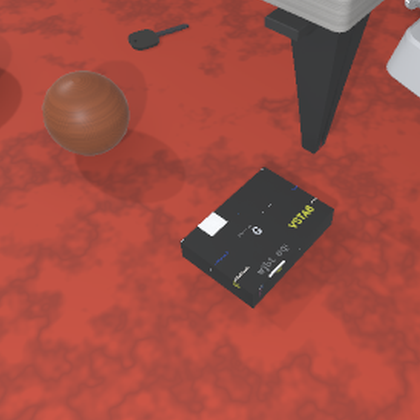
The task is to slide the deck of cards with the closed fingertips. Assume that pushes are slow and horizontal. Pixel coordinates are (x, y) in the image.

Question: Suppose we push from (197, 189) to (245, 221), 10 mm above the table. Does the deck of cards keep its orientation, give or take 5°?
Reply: Yes
